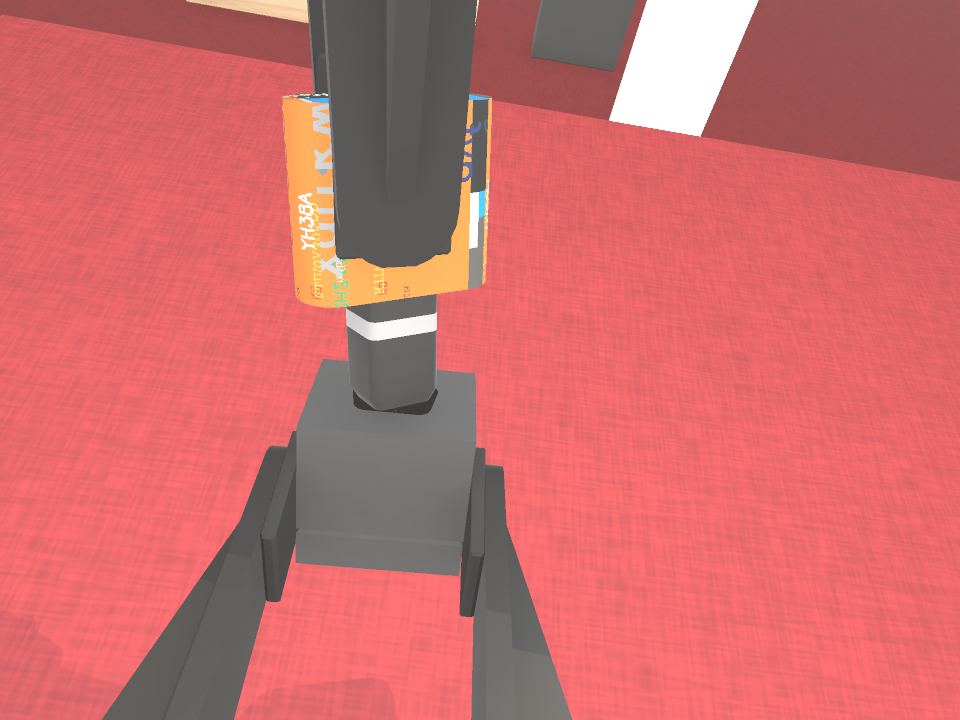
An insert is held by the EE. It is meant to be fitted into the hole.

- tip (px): [396, 396]
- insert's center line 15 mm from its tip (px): [394, 292]
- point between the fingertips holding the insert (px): [383, 231]
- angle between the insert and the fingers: 6 deg
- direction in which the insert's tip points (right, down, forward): [-0.03, 0.91, 0.41]
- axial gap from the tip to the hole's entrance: 3 mm
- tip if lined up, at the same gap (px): [395, 381]
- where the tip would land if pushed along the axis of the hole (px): [394, 413]

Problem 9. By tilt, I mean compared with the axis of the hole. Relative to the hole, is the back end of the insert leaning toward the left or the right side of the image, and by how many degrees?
Toward the left side, 5 degrees

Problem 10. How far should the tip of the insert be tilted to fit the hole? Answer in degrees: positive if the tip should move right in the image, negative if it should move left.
-5°

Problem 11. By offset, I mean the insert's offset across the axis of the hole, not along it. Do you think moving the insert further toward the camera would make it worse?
Yes

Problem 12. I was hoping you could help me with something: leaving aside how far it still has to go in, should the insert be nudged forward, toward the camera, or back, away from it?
back

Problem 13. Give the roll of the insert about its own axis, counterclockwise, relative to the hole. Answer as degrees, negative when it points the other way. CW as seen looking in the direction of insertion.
27

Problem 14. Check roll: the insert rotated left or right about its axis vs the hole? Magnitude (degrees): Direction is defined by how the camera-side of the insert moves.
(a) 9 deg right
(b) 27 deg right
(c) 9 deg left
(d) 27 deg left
b

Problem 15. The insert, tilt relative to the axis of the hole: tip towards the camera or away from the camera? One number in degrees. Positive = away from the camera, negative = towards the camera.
-3
